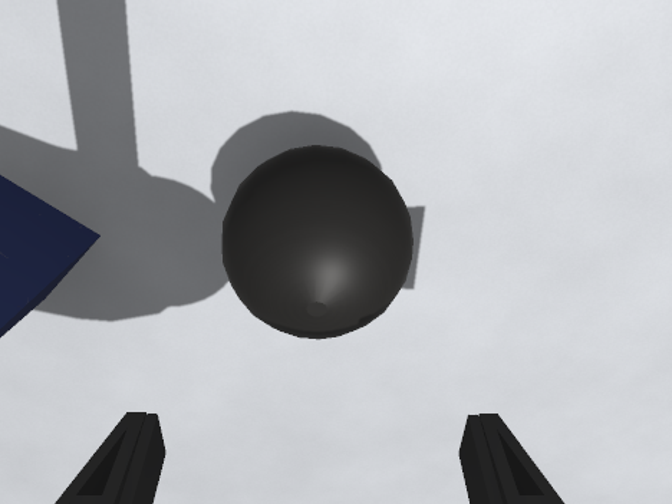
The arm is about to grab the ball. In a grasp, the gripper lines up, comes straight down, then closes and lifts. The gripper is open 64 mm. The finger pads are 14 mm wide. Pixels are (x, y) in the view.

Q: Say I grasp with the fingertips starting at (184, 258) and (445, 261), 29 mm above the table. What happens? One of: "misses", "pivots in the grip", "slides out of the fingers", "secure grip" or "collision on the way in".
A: secure grip
